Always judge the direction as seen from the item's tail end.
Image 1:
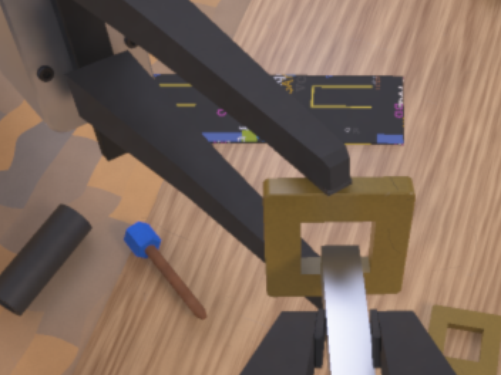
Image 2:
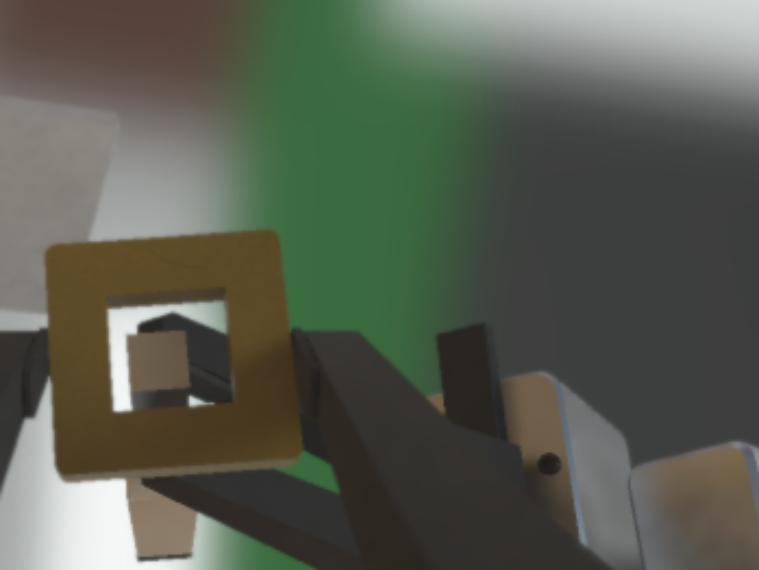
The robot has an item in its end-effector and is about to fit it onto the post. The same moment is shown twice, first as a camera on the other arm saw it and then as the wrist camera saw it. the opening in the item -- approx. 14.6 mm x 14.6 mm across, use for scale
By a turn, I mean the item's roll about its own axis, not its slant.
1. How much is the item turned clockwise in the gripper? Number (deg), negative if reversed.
-4
